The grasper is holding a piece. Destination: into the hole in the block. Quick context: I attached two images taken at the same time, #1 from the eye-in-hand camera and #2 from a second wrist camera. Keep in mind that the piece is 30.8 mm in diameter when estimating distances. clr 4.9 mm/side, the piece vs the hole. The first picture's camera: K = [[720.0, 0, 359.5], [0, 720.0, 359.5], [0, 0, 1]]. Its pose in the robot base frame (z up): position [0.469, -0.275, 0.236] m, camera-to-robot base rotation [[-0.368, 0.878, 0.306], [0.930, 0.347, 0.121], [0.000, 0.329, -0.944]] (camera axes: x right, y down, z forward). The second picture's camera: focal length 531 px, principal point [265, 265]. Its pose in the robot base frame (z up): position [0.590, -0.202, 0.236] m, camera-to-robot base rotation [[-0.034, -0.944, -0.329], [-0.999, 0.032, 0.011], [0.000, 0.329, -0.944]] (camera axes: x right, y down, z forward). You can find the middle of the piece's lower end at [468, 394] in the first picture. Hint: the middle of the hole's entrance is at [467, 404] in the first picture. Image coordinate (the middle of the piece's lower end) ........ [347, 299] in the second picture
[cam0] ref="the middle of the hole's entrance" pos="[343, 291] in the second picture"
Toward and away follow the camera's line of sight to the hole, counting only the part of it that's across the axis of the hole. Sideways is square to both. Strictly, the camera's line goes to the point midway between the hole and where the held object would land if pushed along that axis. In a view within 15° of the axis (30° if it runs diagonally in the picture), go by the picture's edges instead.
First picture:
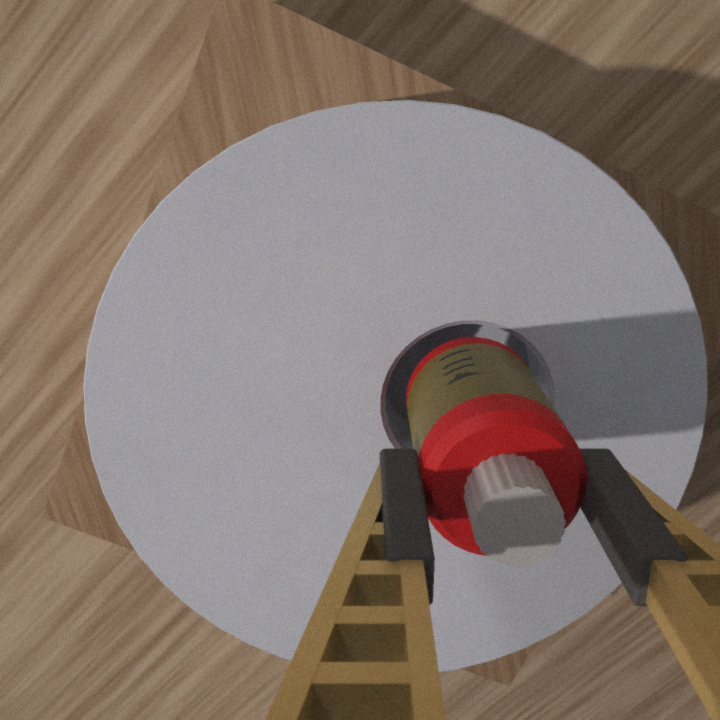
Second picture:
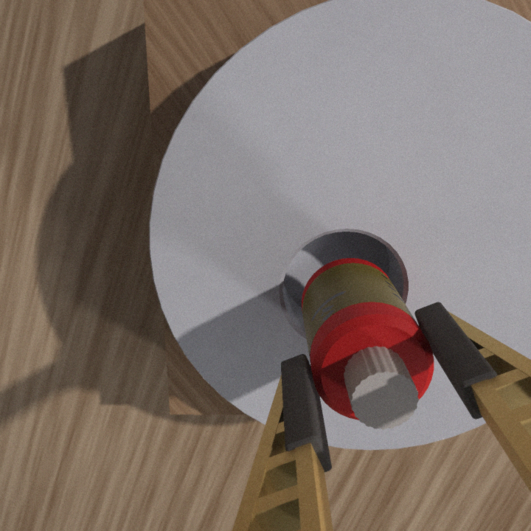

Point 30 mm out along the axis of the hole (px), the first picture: [487, 459]
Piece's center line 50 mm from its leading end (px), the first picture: [508, 499]
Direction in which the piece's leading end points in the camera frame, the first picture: [0.00, -0.33, 0.94]
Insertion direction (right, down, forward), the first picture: [0.00, -0.33, 0.94]
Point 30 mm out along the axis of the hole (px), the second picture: [358, 331]
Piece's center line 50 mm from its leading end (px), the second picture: [376, 379]
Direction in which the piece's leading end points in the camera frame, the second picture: [0.00, -0.33, 0.94]
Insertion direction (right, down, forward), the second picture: [0.00, -0.33, 0.94]
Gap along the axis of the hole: 1.1 mm
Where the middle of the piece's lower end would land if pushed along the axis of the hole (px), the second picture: [346, 298]
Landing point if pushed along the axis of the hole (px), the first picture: [468, 393]
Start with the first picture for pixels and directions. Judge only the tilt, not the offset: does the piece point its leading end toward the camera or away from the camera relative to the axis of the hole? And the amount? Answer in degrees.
0.0°
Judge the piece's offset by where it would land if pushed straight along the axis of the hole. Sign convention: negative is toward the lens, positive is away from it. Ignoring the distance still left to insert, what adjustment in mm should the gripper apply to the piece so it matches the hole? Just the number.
2.7
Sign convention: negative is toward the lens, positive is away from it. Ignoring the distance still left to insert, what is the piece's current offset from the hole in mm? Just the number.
-2.7
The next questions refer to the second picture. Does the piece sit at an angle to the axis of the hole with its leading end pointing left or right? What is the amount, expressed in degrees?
0.0°
